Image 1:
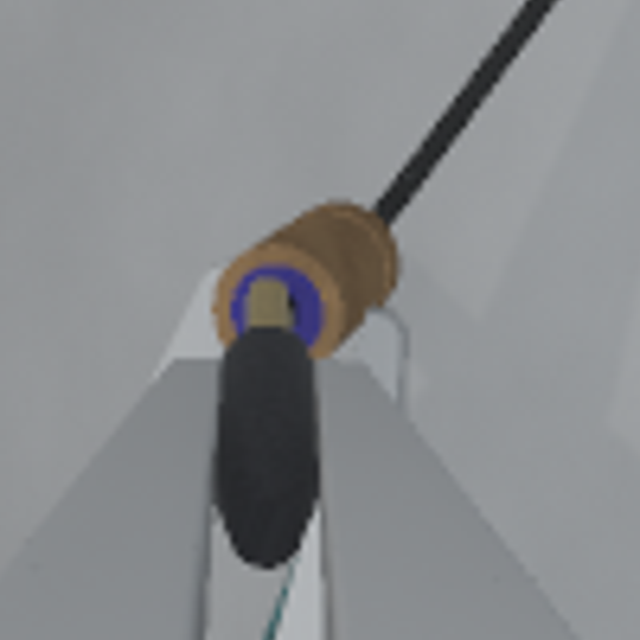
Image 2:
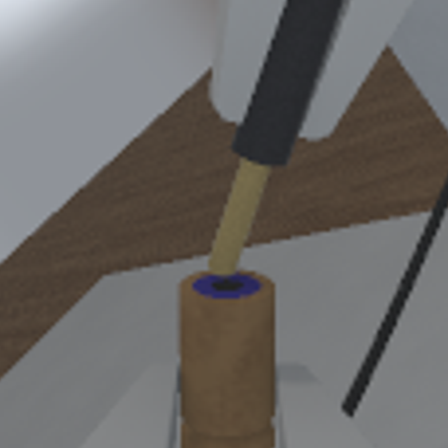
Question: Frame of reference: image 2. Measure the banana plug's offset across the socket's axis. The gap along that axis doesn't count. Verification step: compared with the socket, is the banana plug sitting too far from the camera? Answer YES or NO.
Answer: YES
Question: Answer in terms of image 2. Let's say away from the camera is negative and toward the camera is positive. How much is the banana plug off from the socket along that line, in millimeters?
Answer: -1.8 mm
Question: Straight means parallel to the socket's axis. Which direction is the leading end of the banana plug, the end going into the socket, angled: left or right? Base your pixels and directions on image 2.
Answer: left
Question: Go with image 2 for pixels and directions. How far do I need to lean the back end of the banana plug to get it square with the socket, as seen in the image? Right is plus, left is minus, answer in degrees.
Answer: -17°
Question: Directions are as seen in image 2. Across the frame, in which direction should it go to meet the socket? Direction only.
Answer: right
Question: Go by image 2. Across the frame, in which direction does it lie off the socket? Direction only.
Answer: left
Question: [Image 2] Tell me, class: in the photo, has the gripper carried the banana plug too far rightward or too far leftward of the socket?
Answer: It has carried it too far leftward.
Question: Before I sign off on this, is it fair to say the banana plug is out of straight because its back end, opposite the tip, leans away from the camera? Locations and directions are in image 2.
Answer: No
